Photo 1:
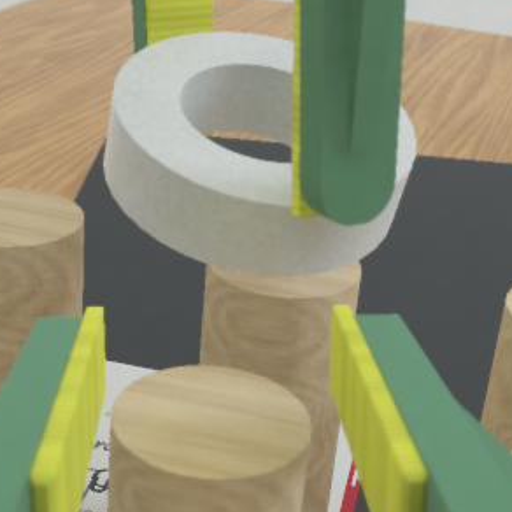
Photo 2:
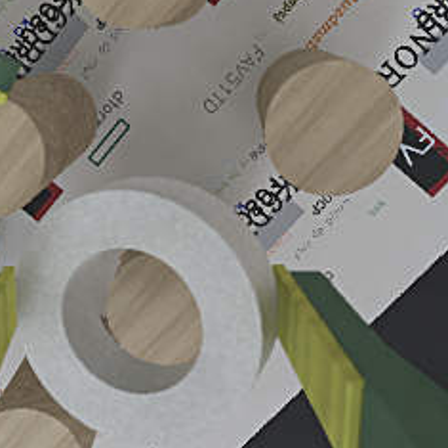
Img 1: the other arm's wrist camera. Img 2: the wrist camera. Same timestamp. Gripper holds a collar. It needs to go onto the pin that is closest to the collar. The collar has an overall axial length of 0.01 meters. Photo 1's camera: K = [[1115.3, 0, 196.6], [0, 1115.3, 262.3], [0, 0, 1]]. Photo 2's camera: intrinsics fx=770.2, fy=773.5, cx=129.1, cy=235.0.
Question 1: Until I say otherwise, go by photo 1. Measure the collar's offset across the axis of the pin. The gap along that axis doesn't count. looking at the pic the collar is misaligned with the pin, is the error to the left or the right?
to the left
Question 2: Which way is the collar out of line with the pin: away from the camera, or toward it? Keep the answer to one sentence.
It is out of line toward the camera.
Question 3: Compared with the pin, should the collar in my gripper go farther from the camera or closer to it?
It should go farther from the camera.
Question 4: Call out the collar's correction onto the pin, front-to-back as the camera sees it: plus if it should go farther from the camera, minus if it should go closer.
+3.7 mm
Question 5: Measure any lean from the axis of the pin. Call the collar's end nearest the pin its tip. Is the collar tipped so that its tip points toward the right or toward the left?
Its tip points toward the left.
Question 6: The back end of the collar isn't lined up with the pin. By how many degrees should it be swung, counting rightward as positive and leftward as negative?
-7°
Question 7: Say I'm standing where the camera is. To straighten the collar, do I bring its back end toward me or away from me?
Away
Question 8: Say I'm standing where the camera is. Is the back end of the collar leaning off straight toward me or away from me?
Toward
